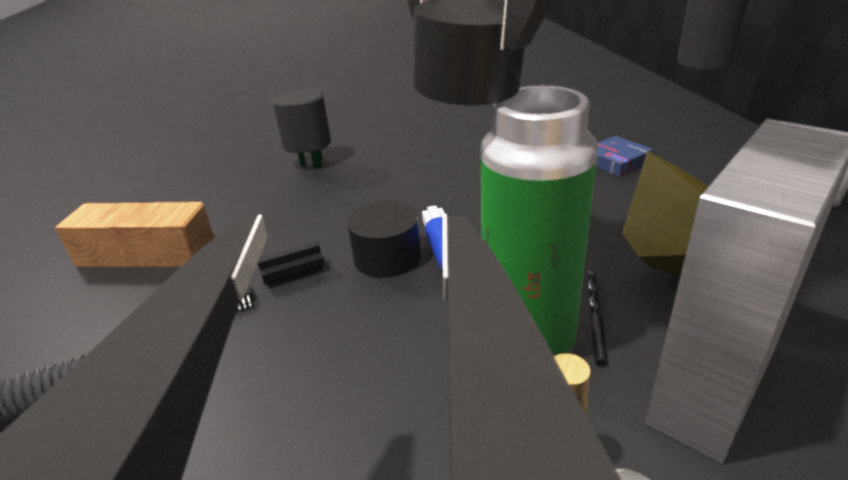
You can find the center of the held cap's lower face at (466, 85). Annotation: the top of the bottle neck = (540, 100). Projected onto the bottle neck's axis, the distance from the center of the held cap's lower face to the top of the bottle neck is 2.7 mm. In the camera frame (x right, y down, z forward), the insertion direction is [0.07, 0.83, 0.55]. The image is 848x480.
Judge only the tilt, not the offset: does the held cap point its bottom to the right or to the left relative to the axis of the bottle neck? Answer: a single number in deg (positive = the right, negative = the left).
-5
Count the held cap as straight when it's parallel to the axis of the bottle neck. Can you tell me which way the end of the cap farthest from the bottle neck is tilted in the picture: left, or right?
Right
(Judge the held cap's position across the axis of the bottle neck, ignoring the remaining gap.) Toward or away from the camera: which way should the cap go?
Toward the camera
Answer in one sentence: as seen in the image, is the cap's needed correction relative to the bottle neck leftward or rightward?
Its needed correction is rightward.
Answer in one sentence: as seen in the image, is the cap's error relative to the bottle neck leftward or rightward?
Its error is leftward.
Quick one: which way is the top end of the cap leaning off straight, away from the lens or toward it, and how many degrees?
Toward the lens, 2°
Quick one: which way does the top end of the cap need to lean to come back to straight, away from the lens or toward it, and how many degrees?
Away from the lens, 2°
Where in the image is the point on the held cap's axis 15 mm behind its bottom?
(469, 41)
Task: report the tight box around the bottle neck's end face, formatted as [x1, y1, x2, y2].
[494, 85, 587, 116]
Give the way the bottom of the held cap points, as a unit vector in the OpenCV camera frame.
[-0.01, 0.81, 0.58]
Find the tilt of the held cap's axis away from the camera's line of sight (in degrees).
70°
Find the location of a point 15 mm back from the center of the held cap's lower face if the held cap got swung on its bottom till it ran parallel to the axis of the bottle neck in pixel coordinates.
(465, 41)
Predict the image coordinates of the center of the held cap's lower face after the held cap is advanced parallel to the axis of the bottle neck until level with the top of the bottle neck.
(466, 93)
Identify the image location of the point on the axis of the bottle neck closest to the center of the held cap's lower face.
(540, 92)
